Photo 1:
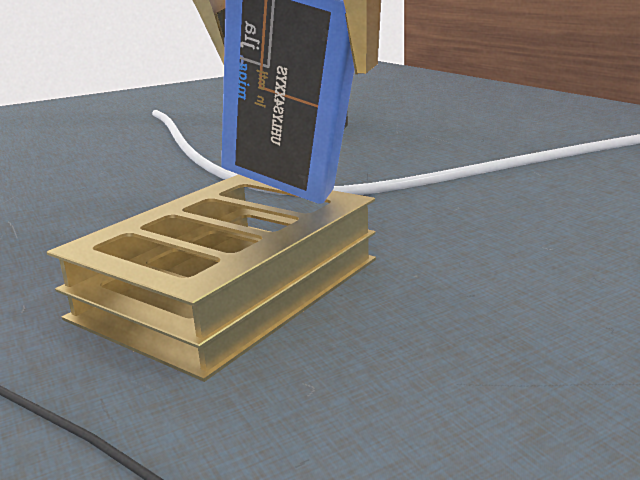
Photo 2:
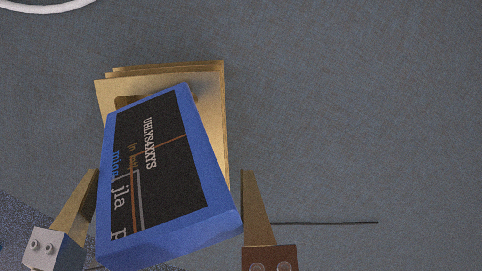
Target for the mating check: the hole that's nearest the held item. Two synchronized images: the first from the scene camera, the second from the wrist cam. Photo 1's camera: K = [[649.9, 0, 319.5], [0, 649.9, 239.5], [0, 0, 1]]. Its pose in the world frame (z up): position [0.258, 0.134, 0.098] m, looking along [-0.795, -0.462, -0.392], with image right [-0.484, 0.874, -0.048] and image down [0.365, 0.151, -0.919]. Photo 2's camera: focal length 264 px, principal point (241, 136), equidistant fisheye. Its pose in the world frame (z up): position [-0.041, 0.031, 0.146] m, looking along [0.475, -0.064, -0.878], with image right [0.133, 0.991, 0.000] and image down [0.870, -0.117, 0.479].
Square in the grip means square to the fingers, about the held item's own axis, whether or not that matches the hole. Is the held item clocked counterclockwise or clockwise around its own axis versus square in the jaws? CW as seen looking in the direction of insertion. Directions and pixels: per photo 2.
Counterclockwise

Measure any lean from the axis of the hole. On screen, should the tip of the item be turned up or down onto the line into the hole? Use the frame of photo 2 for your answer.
down

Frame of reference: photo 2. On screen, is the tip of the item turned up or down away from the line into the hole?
up

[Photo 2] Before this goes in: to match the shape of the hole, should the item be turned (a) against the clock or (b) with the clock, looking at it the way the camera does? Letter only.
b

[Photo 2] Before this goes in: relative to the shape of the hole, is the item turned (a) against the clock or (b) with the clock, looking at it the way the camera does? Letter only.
a

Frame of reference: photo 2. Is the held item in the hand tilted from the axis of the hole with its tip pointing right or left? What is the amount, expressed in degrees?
Left, 19.0°

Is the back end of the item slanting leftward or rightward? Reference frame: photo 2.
It slants rightward.

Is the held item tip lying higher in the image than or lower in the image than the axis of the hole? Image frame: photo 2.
Higher

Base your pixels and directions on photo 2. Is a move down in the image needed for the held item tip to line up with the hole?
Yes
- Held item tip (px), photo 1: (277, 177)
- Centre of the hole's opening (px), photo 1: (273, 197)
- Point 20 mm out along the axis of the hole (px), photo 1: (270, 157)
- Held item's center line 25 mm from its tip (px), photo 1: (281, 133)
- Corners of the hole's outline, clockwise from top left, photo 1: (215, 194), (242, 183), (334, 200), (308, 214)
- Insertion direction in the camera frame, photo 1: [0.05, 0.92, 0.39]
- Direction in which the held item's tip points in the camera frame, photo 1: [-0.12, 0.74, 0.66]
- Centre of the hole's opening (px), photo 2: (155, 108)
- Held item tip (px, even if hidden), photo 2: (150, 108)
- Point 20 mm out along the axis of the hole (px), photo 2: (145, 122)
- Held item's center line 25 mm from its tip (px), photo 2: (152, 132)
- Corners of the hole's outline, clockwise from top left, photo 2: (113, 96), (197, 91), (199, 121), (119, 124)
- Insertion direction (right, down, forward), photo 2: [0.00, -0.48, 0.88]
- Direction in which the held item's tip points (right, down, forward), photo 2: [-0.33, -0.58, 0.74]
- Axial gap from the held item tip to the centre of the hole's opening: 9 mm
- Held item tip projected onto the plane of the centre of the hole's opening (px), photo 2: (154, 103)
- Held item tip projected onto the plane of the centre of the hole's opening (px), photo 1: (278, 195)

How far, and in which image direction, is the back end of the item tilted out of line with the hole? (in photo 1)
8.0° to the right
